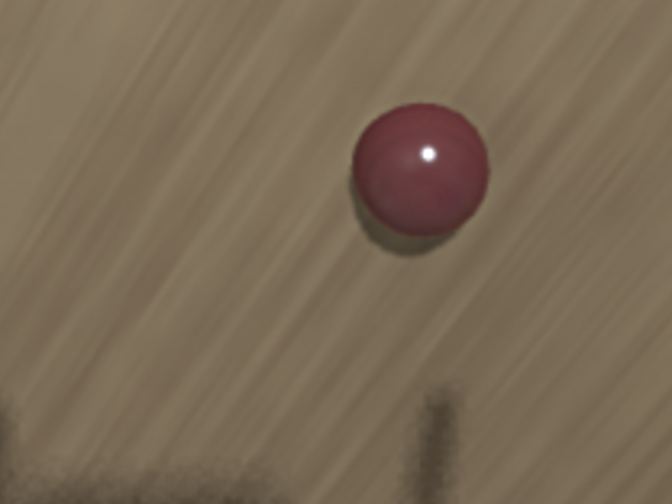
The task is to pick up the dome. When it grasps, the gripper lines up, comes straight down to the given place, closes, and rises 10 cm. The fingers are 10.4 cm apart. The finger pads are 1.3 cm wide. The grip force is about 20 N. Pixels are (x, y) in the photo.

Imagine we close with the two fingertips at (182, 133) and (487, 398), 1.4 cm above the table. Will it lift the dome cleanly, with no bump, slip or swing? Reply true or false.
false
